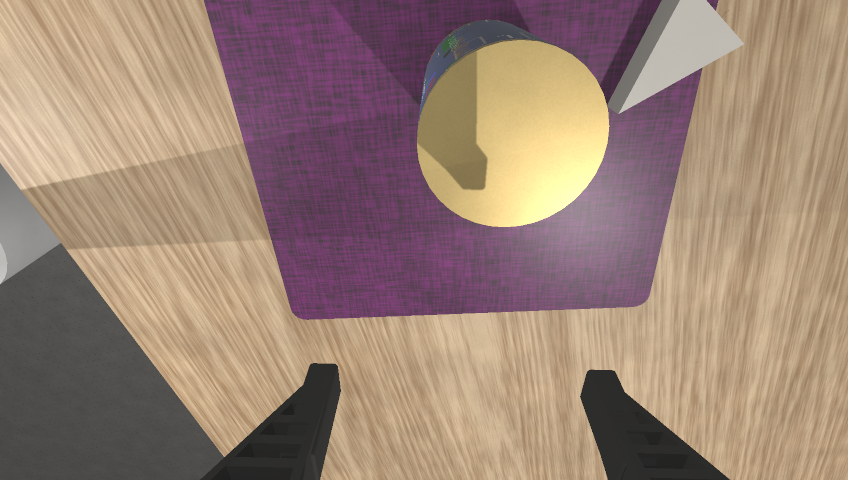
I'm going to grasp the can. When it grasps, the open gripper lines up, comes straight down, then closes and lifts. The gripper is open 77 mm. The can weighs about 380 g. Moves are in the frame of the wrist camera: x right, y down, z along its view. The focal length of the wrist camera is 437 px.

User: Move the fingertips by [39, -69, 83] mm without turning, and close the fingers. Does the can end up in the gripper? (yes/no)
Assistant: no

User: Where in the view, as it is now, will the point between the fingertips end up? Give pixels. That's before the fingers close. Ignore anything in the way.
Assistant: [524, 191]

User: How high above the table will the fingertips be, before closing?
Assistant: 72 mm

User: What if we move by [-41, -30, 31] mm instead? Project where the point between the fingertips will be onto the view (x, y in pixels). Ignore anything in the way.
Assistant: [347, 277]

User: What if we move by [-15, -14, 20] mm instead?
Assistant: [415, 325]

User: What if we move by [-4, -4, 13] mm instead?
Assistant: [444, 355]

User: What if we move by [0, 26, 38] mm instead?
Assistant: [452, 414]

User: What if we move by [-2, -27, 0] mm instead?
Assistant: [453, 294]

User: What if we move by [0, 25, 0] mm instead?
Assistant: [460, 459]

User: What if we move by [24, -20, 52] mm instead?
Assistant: [505, 295]

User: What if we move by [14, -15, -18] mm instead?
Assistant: [515, 349]
